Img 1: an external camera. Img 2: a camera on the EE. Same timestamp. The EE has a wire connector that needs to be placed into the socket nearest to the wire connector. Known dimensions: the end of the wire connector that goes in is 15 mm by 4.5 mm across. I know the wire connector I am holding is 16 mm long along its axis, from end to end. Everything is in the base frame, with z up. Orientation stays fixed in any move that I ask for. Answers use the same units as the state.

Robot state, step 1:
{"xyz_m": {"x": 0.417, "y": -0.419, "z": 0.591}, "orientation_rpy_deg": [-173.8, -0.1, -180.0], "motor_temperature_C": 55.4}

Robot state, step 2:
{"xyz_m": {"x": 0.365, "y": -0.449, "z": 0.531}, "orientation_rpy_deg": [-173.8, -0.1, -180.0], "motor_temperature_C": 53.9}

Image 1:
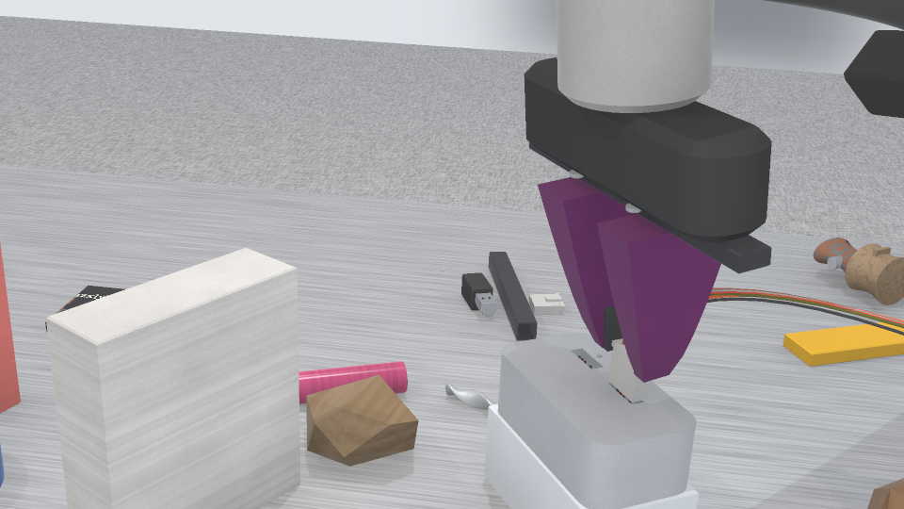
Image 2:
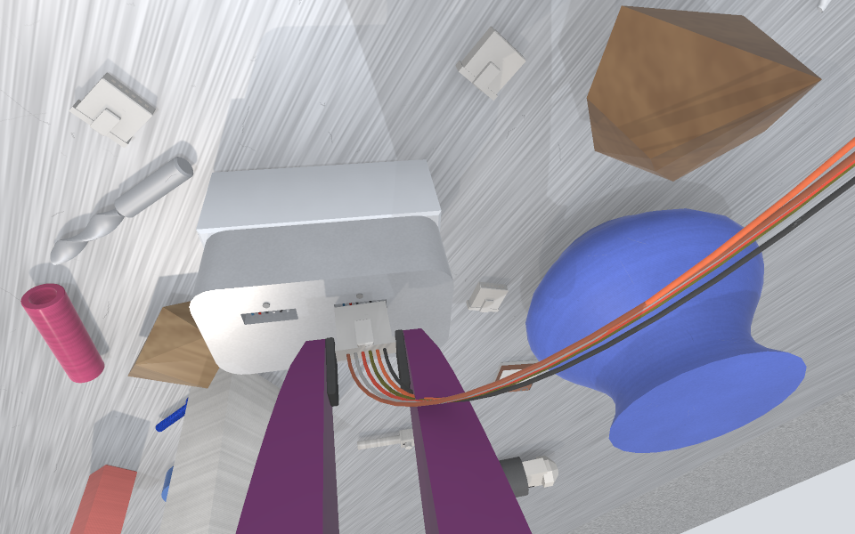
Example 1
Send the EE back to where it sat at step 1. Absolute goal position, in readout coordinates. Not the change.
{"x": 0.417, "y": -0.419, "z": 0.591}
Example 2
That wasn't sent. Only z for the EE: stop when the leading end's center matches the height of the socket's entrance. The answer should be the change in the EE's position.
{"x": 0.000, "y": 0.000, "z": 0.000}
